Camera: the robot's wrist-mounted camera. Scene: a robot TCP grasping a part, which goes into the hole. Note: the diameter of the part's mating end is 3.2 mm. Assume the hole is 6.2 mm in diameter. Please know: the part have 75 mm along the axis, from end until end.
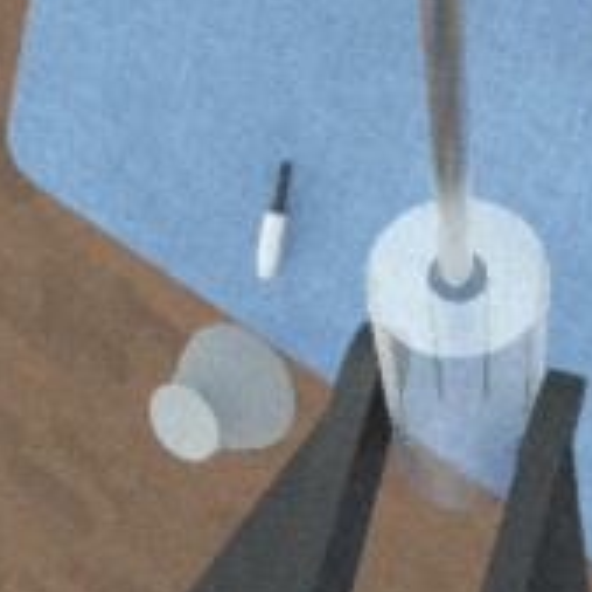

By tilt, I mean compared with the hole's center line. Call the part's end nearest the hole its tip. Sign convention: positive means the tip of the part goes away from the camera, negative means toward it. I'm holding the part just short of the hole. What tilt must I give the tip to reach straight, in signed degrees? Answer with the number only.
-6.9

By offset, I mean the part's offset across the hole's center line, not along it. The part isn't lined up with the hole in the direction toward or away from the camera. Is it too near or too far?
Too near
